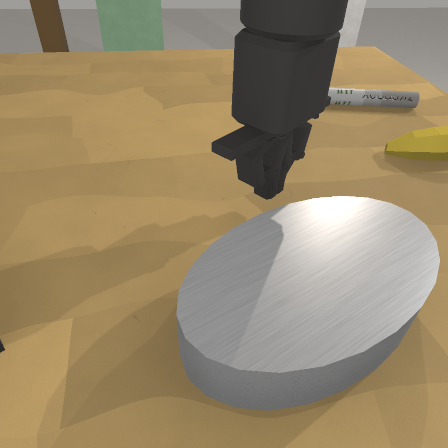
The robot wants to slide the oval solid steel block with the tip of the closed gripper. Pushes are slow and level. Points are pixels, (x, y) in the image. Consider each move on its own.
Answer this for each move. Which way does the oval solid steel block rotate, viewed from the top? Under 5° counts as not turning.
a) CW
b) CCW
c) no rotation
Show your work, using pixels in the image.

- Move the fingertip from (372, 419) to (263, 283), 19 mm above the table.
Center of mass: (312, 285)
Looking along the push, its line passes 23 mm left of the center of mass.
Pushing on the left turns it clockwise.
Answer: a

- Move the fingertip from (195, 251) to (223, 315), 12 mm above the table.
Center of mass: (312, 285)
Looking along the push, its line passes 46 mm right of the center of mass.
Pushing on the right turns it counterclockwise.
Answer: b

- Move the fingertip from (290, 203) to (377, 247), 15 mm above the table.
Center of mass: (312, 285)
Looking along the push, its line passes 48 mm left of the center of mass.
Pushing on the left turns it clockwise.
Answer: a
